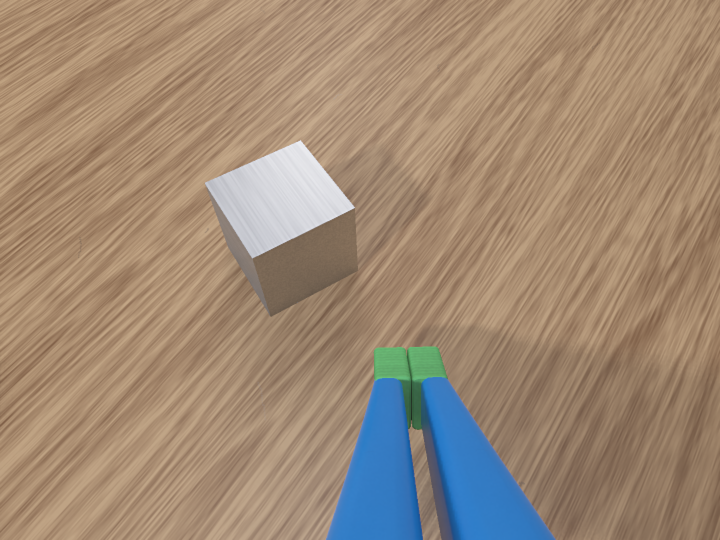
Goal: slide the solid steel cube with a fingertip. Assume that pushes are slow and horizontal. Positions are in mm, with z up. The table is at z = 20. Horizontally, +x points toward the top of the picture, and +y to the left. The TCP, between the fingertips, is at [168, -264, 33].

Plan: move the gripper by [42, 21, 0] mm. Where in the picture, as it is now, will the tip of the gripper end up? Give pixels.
[332, 247]

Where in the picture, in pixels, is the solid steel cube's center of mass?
[285, 229]

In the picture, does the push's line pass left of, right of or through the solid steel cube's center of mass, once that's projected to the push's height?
Right of it

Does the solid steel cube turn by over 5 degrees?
Yes.

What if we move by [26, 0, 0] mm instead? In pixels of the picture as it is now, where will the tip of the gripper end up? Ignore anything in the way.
[402, 290]

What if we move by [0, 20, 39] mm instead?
[321, 299]

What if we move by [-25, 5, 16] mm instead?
[394, 443]

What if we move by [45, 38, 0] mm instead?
[282, 240]

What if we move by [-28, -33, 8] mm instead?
[551, 468]

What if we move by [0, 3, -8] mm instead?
[395, 382]
